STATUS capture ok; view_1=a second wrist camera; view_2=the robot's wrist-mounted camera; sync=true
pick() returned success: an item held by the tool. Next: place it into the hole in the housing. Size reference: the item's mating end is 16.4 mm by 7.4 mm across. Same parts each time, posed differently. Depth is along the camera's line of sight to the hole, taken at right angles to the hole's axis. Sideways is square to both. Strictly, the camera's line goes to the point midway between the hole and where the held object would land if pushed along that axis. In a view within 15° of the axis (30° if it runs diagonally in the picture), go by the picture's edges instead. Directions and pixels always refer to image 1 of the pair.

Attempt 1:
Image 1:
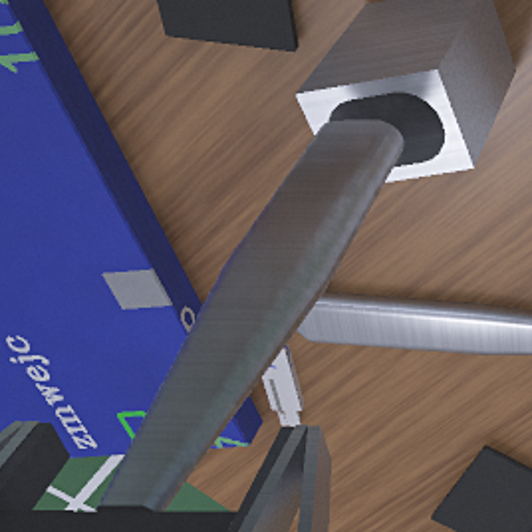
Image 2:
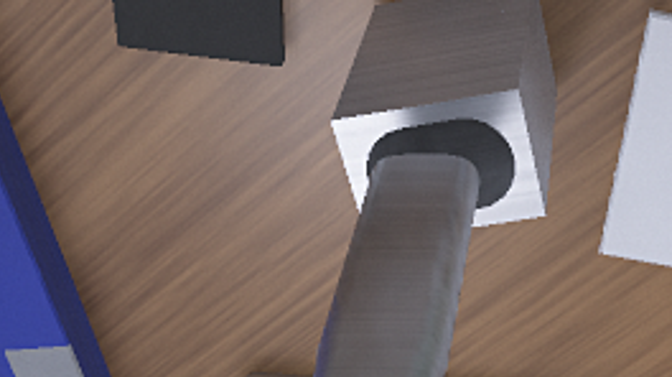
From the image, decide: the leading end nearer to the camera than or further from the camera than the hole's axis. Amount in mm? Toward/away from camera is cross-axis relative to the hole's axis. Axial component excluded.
Nearer, 3 mm
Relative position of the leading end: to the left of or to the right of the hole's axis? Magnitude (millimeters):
Left, 3 mm
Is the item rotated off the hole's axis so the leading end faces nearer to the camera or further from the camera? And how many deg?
0°
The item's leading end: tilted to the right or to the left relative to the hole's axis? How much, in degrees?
0°
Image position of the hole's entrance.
(386, 132)
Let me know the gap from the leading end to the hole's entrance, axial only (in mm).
9 mm

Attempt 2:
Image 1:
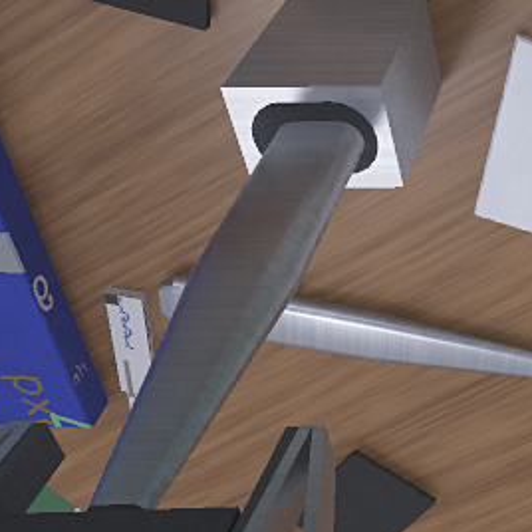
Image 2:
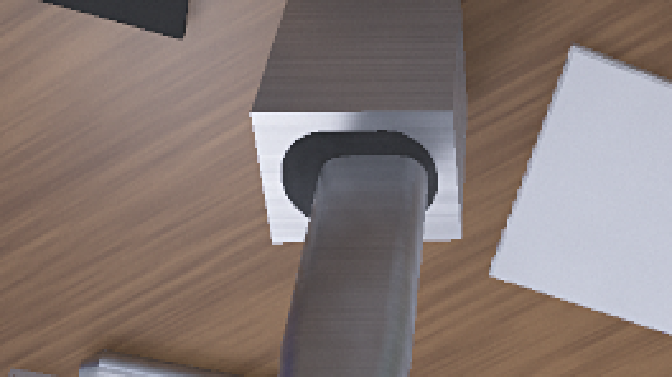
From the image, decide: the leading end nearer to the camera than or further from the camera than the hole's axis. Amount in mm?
Nearer, 3 mm
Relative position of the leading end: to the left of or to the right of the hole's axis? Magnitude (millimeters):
Right, 1 mm
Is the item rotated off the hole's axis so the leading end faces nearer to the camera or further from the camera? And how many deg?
0°
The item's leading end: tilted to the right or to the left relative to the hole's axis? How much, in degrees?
0°
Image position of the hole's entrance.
(315, 139)
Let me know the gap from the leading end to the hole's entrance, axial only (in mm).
1 mm
